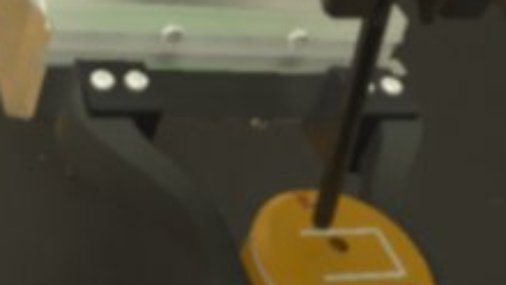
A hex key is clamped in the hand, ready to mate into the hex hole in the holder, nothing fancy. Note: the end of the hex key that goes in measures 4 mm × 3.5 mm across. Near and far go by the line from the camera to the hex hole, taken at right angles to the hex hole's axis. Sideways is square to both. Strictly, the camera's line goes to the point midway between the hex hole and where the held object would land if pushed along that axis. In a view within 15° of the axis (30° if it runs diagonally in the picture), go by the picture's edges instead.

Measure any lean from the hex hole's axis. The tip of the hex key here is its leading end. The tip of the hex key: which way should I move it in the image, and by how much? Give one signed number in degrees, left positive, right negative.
6°

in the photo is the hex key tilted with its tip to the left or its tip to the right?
right

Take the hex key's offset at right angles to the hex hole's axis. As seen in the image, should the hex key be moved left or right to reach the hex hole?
Right

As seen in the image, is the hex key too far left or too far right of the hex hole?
Too far left

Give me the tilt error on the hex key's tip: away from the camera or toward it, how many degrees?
Away from the camera, 13°

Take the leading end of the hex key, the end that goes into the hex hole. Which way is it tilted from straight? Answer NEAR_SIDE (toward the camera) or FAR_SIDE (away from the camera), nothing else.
FAR_SIDE
